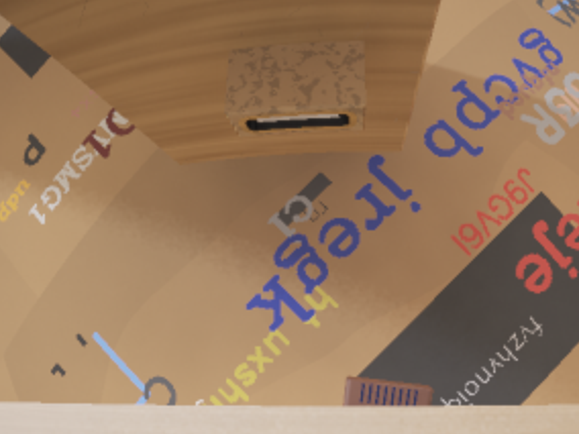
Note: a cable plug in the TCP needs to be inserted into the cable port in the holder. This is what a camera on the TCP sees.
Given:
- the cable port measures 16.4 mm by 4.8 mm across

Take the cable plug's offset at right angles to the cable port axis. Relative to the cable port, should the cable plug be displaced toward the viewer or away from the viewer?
Toward the viewer

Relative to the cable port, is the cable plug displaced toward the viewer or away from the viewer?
Away from the viewer

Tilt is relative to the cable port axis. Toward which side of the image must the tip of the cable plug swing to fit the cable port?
Left

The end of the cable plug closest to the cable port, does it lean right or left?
It leans right.

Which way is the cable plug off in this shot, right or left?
It's off to the right.

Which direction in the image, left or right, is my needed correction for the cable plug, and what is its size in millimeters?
Left, 14.9 mm
